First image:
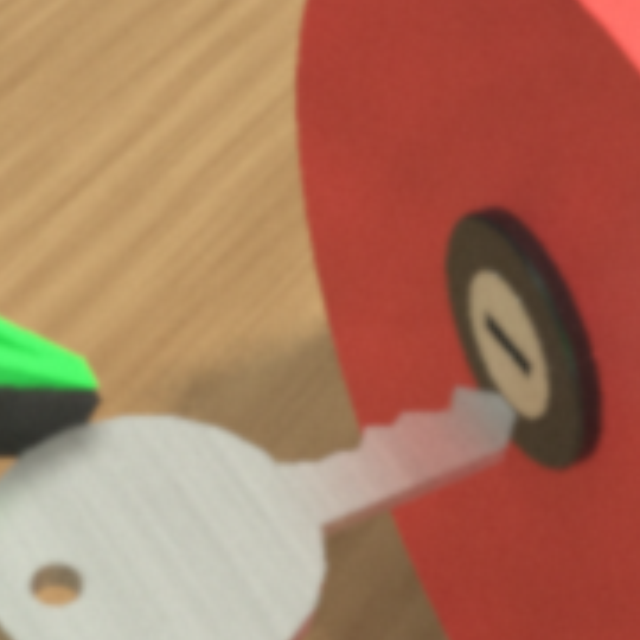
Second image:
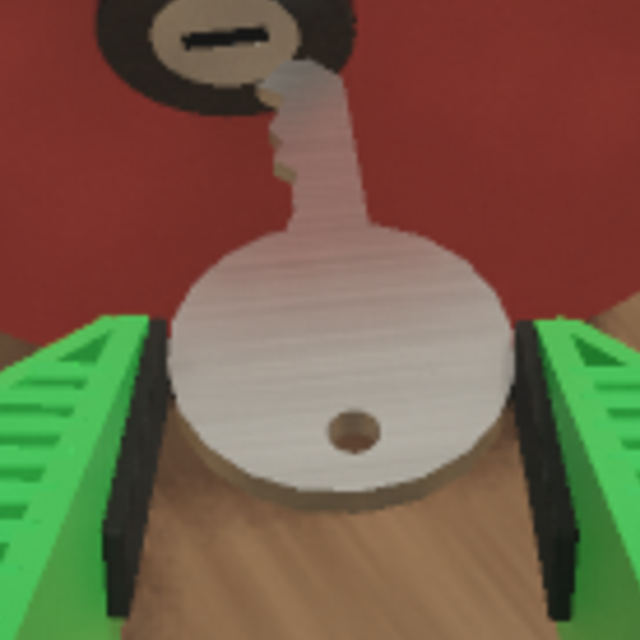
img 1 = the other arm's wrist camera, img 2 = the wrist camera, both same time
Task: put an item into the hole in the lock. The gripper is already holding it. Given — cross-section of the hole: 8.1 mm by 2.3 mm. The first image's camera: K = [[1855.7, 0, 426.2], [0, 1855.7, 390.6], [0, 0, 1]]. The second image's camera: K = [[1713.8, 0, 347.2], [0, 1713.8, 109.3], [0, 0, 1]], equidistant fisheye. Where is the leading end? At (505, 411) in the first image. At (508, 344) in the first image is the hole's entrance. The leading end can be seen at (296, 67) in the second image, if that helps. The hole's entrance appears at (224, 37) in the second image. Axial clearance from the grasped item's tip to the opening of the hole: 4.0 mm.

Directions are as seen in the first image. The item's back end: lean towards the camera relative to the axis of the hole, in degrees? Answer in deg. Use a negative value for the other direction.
10
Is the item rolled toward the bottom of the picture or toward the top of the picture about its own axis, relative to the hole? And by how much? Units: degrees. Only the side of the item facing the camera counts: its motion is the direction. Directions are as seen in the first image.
Down, 8°
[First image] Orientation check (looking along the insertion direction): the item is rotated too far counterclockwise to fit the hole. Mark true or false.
False
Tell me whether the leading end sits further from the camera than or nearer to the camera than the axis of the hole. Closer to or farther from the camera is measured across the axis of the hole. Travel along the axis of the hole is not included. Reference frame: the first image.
Nearer
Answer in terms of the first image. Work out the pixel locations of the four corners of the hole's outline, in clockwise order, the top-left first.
(485, 308), (531, 363), (531, 381), (485, 327)
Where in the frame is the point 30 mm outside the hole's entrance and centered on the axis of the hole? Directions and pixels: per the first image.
(196, 467)
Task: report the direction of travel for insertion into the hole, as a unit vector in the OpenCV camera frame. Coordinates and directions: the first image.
[0.88, -0.35, 0.32]
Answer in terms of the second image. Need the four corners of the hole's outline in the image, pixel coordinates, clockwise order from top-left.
(179, 34), (265, 25), (269, 41), (184, 50)
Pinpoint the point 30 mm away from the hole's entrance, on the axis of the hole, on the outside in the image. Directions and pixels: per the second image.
(216, 312)
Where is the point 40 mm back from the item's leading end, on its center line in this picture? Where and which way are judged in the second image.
(350, 417)
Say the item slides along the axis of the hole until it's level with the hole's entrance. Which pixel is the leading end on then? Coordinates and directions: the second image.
(296, 34)
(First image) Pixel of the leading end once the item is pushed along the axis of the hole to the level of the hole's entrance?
(546, 395)
